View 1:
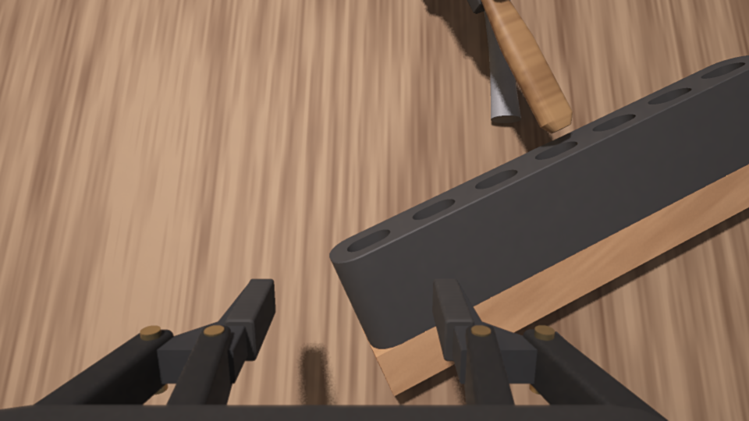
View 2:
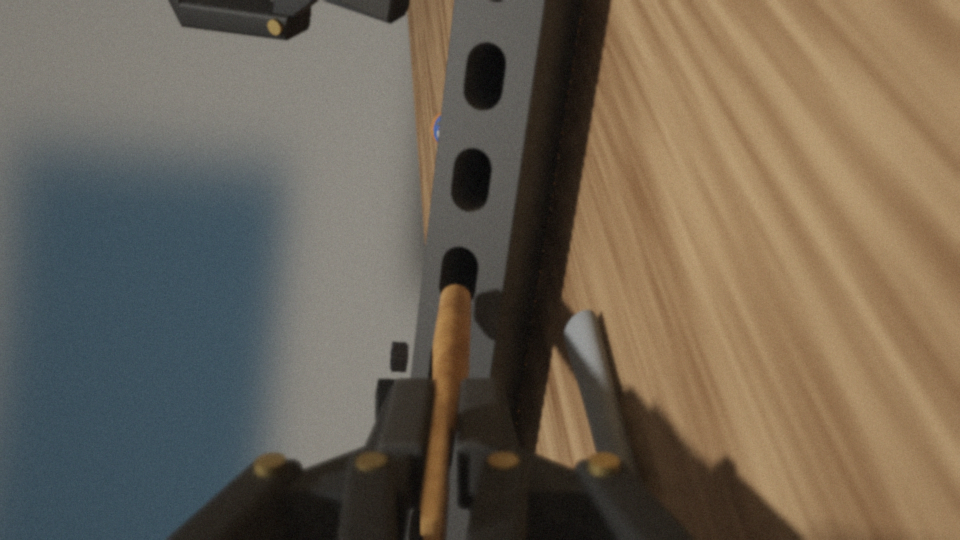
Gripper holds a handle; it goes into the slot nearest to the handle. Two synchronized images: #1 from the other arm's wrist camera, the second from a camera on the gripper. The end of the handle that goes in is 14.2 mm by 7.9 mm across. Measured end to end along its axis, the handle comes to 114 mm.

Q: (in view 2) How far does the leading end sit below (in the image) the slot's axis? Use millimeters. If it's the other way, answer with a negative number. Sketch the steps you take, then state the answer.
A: Leading end at (456, 305), slot at (458, 276)
Gap along the axis ≈ 6.1 mm
Pushed straight in, it lands at (464, 300)
Its miss has a component of 22.9 px down in the image
Scale that way ≈ 3.55 px/mm
Offset = 22.9 / 3.55 = 6.5 mm
Answer: 6.5
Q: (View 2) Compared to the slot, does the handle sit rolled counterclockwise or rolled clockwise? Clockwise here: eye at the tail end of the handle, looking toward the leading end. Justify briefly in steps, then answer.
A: Across its leading end, its midline runs from (447, 305) to (465, 305)
Matched to the slot, that would run from (447, 304) to (465, 307)
So it's rolled about 8° counterclockwise
Answer: Counterclockwise
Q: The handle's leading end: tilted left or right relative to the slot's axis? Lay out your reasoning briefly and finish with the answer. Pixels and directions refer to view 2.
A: Leading end at (456, 305)
50 mm back along its center line: (449, 381)
If it were straight, that would be at (366, 366)
The difference has a component of 76.5 px right
At about 4.44 px/mm, that's 76.5 / 4.44 = 17.2 mm
Its tail end leans asin(17.2 / 50) = 20° that way, so its leading end points left
Answer: Left
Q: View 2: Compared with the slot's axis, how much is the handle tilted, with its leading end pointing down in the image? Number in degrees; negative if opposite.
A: -3
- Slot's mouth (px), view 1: (556, 150)
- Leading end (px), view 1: (561, 129)
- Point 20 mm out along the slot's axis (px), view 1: (541, 101)
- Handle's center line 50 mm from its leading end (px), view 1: (502, 15)
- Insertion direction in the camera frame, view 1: [0.37, 0.88, 0.29]
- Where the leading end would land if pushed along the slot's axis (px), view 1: (565, 143)
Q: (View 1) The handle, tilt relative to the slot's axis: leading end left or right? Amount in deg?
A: Right, 11°
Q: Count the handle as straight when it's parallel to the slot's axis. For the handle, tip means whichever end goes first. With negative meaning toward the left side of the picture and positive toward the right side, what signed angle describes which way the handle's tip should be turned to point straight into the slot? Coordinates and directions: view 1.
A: -11°
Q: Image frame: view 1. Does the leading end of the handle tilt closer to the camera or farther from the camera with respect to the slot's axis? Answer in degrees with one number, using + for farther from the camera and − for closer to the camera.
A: -18
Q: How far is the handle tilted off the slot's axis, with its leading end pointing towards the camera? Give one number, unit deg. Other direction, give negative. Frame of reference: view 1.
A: 18
